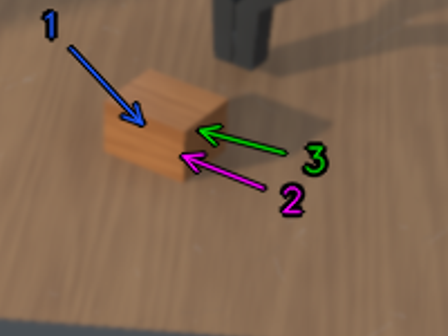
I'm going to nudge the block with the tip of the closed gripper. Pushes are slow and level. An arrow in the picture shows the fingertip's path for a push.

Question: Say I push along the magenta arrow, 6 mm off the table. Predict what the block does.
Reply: It slides, and turns clockwise by about 10° (seen from above).
